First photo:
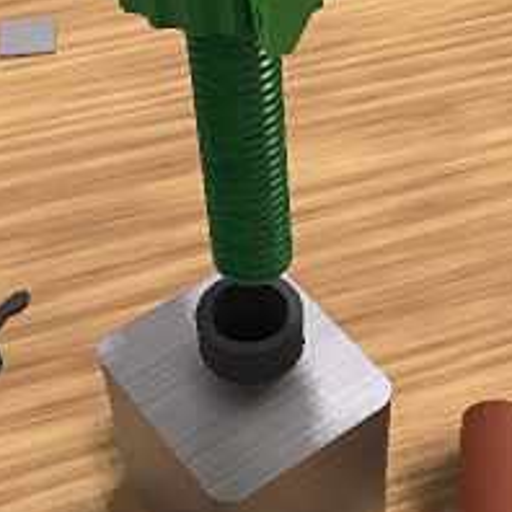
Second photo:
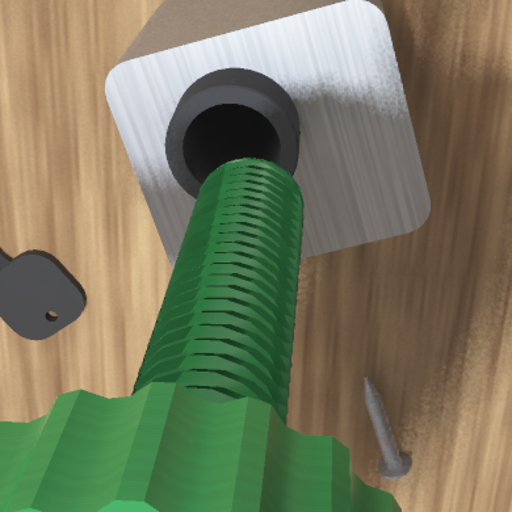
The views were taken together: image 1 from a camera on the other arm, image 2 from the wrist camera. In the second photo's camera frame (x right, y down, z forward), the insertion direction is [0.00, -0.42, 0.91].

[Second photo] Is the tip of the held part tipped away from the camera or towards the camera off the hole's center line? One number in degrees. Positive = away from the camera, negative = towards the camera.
-1
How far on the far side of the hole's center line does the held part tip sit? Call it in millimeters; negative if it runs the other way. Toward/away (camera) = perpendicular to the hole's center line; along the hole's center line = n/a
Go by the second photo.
-1
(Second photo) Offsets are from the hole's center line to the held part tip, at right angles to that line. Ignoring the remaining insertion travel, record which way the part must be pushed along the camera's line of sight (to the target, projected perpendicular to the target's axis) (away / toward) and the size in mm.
Away, 1 mm
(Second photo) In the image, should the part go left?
Yes
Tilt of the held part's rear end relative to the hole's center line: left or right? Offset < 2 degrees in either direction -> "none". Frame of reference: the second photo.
none
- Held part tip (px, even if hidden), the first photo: (252, 257)
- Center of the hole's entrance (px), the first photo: (249, 311)
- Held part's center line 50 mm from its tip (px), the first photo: (239, 104)
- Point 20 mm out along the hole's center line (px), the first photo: (245, 261)
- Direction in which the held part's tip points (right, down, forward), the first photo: [-0.01, 0.70, 0.72]
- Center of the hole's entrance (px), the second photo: (231, 150)
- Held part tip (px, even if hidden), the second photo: (251, 205)
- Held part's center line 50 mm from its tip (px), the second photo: (218, 362)
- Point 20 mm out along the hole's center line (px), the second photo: (222, 187)
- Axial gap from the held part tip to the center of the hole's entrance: 28 mm
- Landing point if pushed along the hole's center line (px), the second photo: (260, 150)
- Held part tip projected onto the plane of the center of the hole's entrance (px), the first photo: (257, 328)
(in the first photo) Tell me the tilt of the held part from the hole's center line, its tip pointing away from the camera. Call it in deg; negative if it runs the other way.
-1
